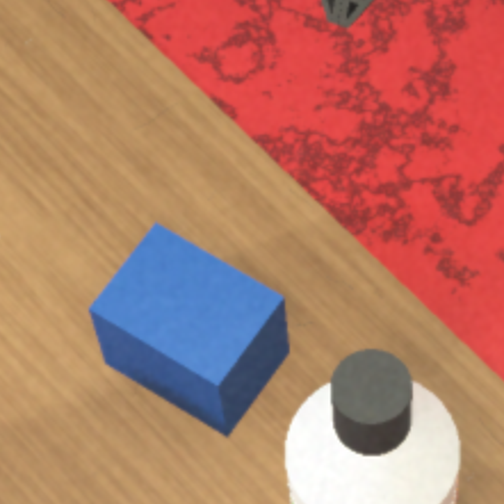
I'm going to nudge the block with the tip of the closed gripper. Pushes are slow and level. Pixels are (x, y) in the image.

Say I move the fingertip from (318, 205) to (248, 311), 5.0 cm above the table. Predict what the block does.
It slides, and turns clockwise by about 20° (seen from above).
